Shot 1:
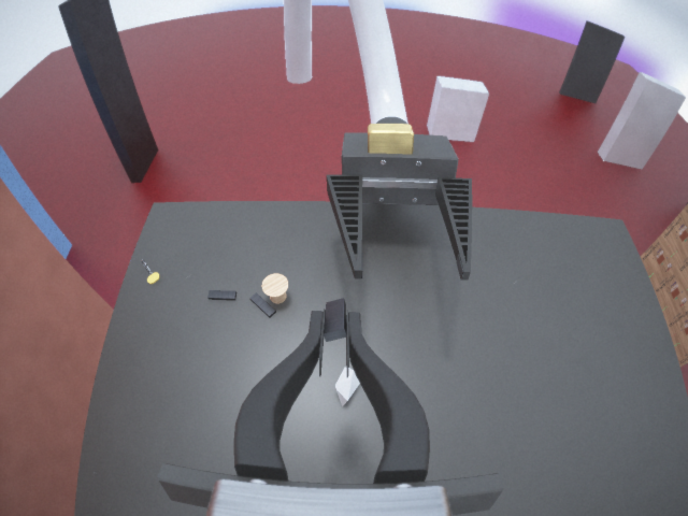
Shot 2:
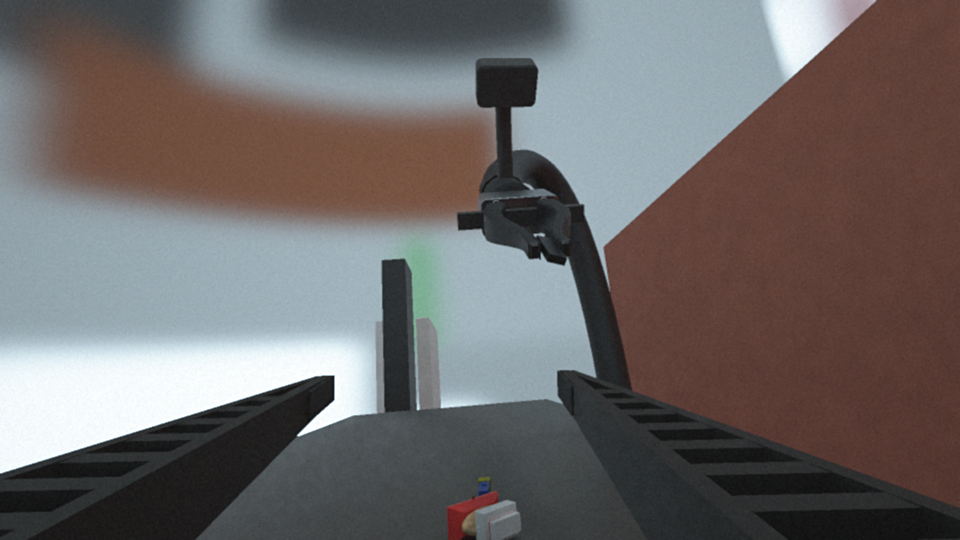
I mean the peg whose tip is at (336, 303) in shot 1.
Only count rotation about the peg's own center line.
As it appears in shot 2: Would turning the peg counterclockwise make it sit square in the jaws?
yes
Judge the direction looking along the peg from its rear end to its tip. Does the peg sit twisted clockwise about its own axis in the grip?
no
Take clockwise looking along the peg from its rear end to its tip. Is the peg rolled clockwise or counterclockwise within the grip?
counterclockwise
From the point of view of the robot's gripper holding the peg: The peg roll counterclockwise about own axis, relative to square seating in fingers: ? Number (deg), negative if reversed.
18
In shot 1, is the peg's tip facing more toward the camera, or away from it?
away
